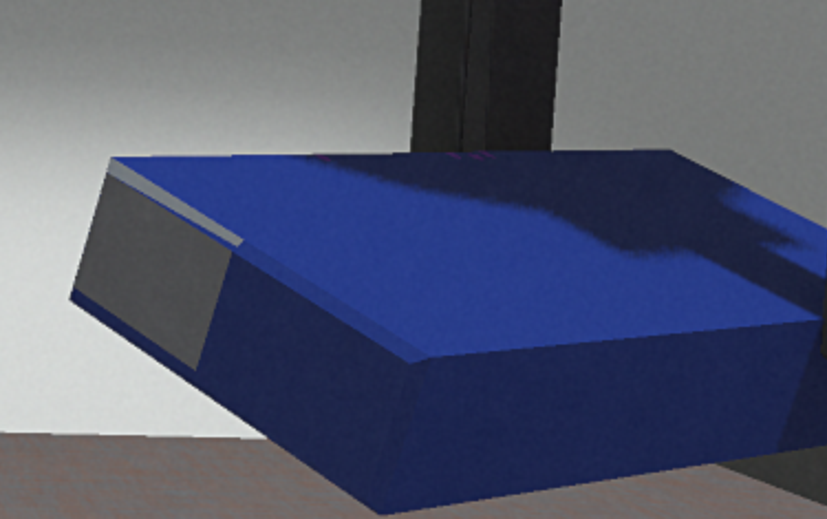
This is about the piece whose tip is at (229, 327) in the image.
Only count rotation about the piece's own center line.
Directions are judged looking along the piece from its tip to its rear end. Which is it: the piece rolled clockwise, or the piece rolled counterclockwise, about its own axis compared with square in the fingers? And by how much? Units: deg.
Clockwise, 16°
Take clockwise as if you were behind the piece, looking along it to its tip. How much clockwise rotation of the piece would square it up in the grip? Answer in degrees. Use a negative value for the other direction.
16
